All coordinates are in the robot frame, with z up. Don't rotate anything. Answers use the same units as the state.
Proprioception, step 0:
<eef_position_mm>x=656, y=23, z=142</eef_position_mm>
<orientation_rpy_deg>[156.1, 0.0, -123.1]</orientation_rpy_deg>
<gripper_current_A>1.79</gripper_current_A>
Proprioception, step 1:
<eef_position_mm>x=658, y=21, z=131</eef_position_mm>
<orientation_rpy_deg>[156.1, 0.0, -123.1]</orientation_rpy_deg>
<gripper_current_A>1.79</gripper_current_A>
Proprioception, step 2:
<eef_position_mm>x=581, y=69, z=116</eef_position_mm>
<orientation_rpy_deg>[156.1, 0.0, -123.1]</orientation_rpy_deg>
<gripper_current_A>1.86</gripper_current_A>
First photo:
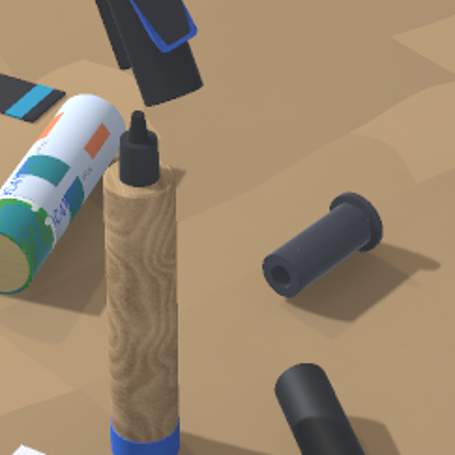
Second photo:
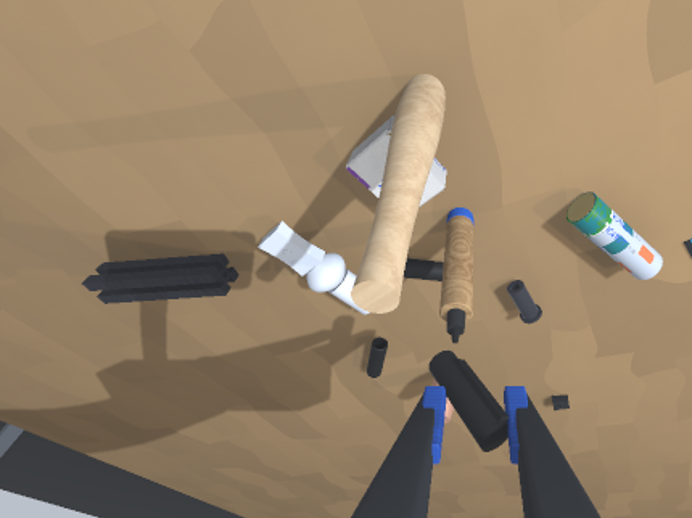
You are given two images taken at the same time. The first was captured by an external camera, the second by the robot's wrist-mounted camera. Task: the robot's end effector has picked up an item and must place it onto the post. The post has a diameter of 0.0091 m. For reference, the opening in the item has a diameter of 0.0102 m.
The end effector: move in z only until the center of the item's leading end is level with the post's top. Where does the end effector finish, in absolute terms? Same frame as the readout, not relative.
x=581, y=69, z=110

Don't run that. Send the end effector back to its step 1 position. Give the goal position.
x=658, y=21, z=131

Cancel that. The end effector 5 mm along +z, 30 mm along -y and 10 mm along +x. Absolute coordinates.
x=591, y=39, z=121
